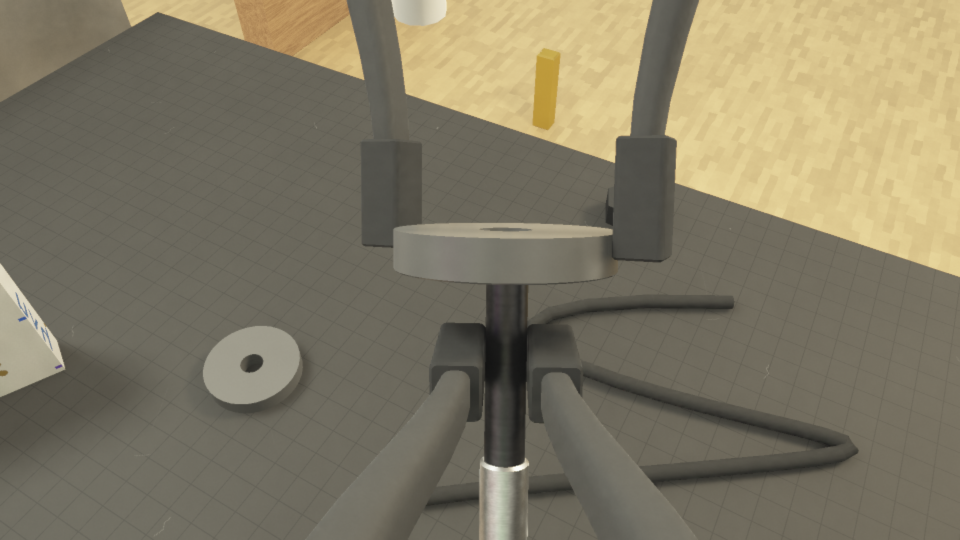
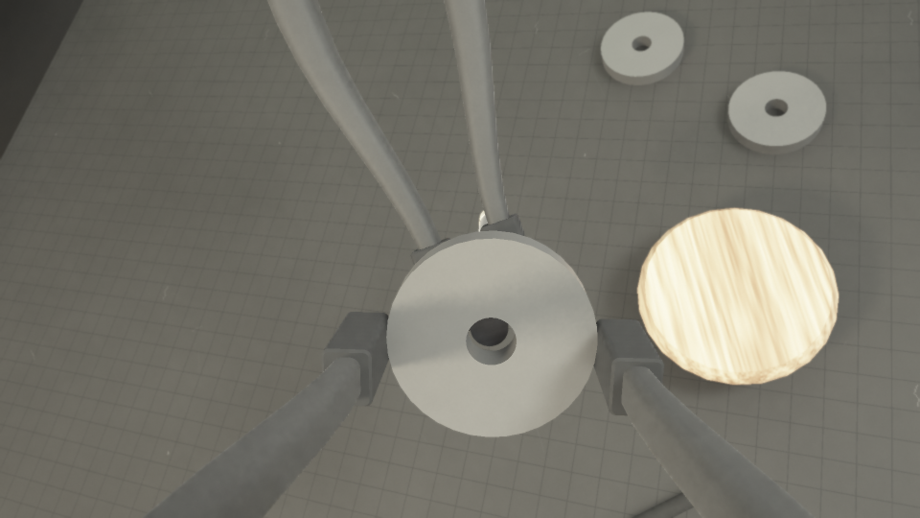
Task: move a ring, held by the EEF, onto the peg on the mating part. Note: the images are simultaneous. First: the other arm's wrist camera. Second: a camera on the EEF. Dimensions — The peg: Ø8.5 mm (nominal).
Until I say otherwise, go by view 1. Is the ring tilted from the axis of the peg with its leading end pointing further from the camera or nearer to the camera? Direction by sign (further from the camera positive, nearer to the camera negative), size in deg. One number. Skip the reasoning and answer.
0
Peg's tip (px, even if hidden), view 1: (507, 270)
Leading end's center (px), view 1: (505, 269)
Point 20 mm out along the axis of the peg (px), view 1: (509, 169)
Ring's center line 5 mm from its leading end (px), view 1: (505, 244)
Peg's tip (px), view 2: (489, 328)
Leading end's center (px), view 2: (491, 328)
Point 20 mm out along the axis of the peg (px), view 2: (488, 364)
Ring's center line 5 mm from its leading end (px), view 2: (491, 336)
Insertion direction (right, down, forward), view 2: [0.05, -0.25, 0.97]
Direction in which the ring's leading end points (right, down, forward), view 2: [0.05, -0.25, 0.97]
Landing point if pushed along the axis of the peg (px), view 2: (491, 328)
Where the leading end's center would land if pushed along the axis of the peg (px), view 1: (505, 270)
